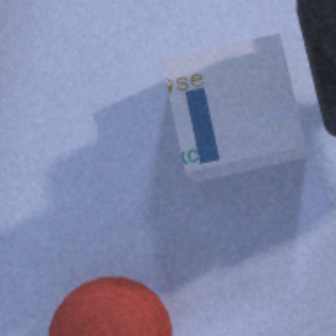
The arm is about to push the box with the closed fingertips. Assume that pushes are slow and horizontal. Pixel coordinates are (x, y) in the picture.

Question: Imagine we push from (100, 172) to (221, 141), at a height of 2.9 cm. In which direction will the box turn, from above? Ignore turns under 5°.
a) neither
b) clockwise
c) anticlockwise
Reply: c
